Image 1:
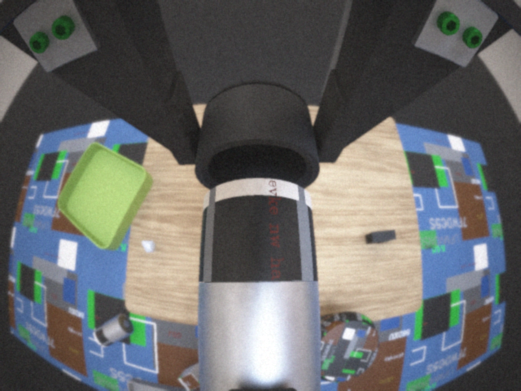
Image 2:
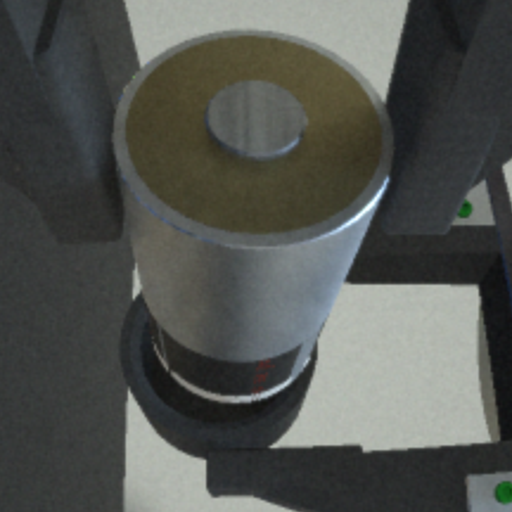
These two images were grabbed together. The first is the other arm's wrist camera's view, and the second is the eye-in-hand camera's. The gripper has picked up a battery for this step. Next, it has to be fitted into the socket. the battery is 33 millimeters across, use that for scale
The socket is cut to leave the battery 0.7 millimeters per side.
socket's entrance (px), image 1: [257, 176]
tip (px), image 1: [257, 203]
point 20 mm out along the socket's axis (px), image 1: [258, 234]
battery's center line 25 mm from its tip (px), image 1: [258, 286]
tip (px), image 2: [234, 322]
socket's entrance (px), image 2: [218, 342]
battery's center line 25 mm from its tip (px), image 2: [240, 264]
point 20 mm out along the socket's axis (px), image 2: [214, 305]
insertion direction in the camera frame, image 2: [-0.04, 0.37, 0.93]
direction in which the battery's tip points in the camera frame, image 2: [-0.09, 0.37, 0.92]
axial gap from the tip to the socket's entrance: 11 mm
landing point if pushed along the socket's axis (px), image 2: [234, 341]
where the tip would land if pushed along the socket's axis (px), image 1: [256, 171]
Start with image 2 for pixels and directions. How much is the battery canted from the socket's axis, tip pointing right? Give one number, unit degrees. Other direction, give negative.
-3
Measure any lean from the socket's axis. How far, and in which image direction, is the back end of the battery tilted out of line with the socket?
3° to the right
